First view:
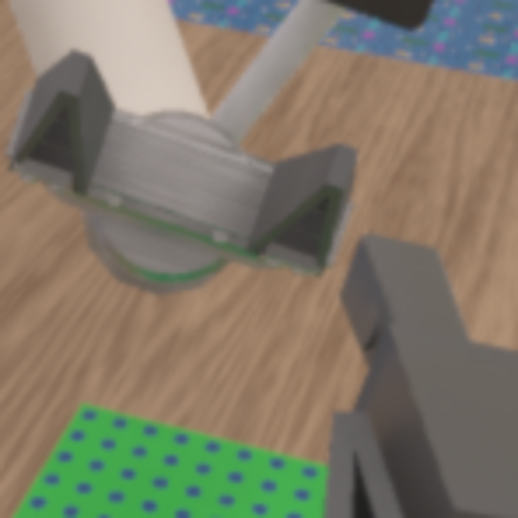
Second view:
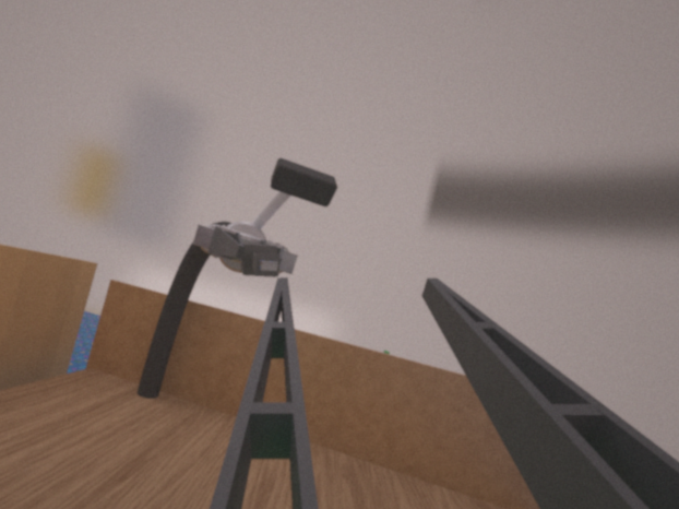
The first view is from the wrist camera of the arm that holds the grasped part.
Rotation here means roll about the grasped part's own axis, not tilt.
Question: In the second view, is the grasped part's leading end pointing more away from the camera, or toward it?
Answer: Toward
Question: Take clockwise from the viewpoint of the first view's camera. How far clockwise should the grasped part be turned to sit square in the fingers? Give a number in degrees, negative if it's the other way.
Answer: -13
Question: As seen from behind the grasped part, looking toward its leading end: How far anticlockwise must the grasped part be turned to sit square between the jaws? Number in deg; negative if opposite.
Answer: 13
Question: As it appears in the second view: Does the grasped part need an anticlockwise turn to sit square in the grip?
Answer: No
